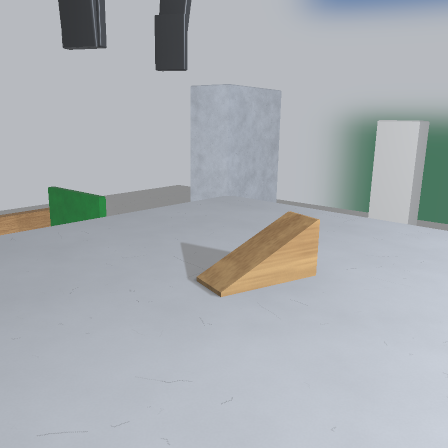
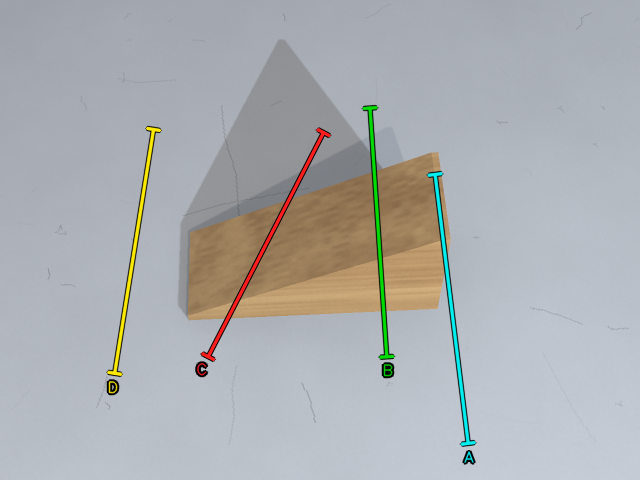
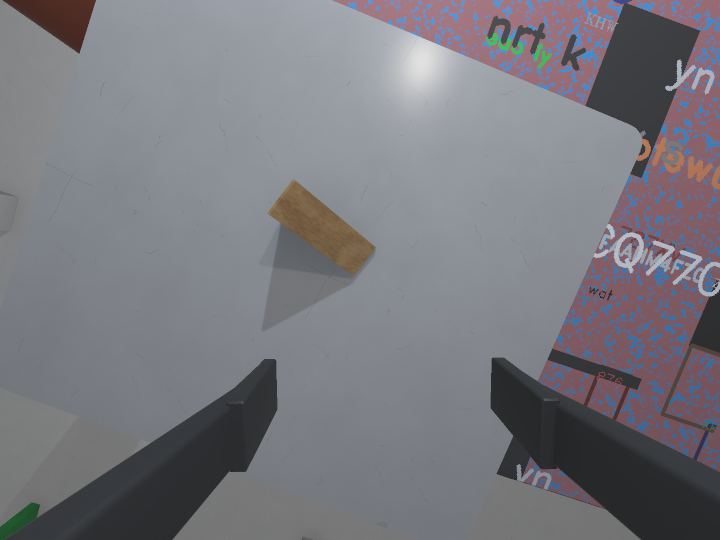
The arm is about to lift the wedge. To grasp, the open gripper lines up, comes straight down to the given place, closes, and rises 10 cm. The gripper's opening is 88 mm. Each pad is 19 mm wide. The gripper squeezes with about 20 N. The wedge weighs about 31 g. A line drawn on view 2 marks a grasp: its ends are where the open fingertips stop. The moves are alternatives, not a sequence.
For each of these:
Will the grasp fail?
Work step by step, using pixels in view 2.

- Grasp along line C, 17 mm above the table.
Open fingertips: [208, 356] and [323, 132]
Way in: clear.
The fingers overlap it by 7 mm from their tips.
They meet a corner or a slope.
That's too steep for friction to hold.
Answer: Yes.

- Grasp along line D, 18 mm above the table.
Open fingertips: [114, 373] and [153, 129]
Way in: clear.
Between the pads: nothing. They close 35 mm to the side of it.
Answer: Yes.
